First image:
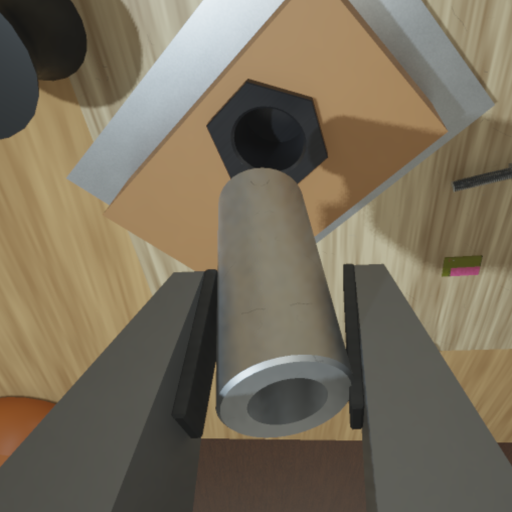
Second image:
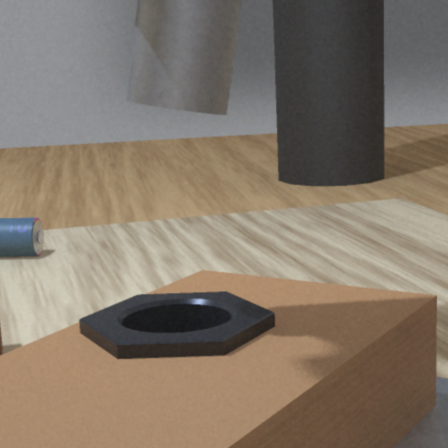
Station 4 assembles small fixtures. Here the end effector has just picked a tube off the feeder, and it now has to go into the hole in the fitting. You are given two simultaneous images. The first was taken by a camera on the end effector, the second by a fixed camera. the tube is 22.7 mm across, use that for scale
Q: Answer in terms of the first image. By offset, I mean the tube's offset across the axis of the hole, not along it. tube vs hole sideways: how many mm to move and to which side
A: 2.0 mm, left

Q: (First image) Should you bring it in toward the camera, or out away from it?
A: Out away from it

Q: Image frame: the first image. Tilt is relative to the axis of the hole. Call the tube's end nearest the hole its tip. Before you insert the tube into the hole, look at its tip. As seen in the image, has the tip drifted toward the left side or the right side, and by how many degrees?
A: The left side, 10.2 degrees
